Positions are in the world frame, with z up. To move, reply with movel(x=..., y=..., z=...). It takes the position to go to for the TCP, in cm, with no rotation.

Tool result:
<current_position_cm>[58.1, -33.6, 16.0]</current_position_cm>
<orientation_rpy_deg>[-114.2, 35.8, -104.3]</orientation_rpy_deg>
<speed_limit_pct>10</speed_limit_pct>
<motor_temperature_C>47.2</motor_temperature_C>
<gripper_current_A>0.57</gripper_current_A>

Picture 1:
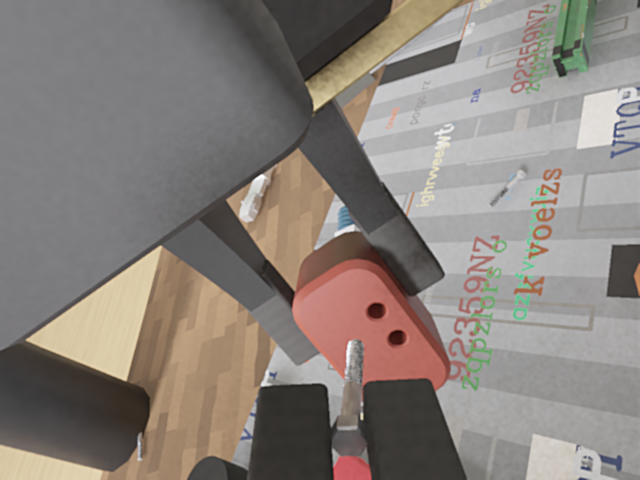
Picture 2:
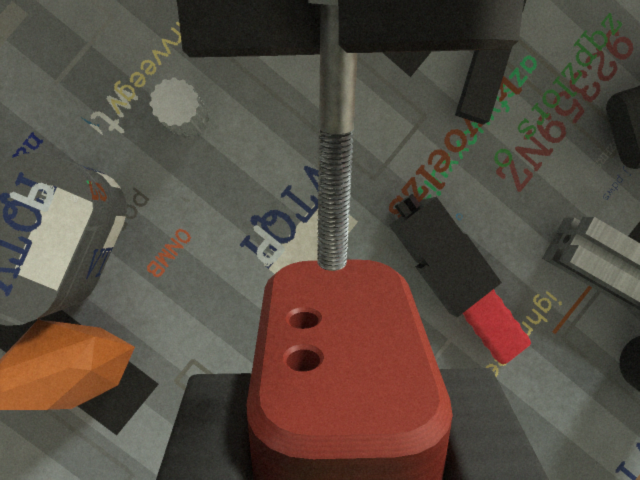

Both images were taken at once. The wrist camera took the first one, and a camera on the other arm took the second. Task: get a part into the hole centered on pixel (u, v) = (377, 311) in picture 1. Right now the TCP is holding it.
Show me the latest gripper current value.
0.57 A
